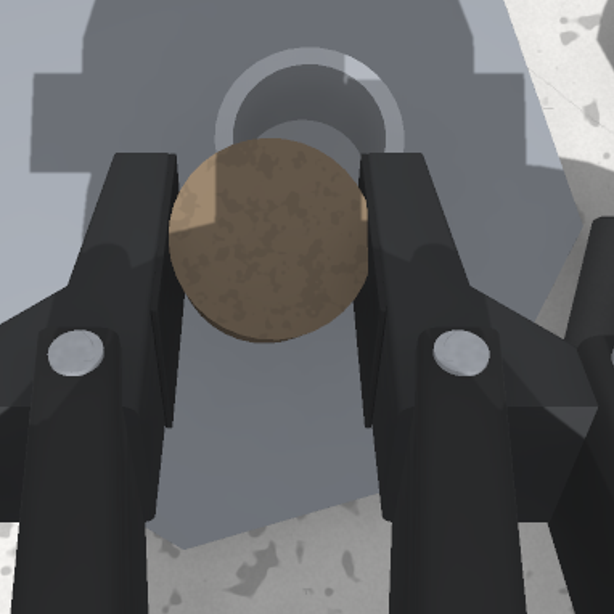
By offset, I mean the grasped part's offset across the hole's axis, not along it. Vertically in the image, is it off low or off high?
Low
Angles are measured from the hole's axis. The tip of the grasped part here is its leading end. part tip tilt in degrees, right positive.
-4
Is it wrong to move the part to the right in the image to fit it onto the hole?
No
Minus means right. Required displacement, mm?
-6.6 mm
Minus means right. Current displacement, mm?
6.6 mm
